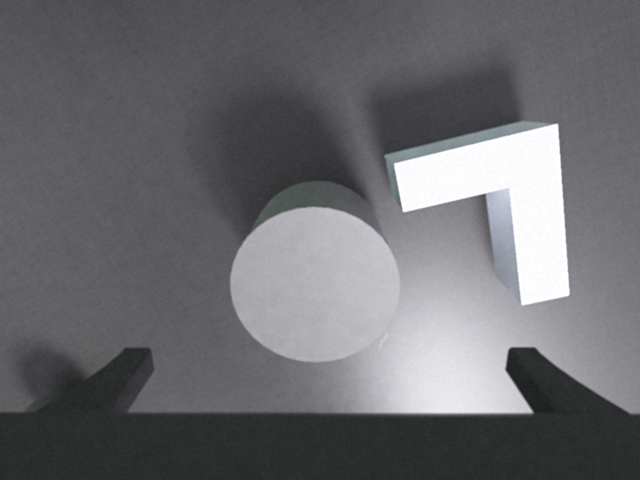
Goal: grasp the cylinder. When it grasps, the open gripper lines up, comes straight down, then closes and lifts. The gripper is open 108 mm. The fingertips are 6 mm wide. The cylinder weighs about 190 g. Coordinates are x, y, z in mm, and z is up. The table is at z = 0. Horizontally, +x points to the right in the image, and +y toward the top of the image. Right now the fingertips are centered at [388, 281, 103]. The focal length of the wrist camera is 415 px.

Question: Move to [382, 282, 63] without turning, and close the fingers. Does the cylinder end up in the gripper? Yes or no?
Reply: No

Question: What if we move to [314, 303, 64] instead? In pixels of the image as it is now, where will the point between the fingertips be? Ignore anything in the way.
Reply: [133, 246]

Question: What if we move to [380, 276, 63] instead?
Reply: [309, 309]

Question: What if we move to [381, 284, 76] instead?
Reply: [310, 307]

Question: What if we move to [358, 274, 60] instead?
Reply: [254, 311]

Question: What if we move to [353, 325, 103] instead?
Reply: [202, 219]

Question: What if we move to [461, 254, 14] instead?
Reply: [467, 305]
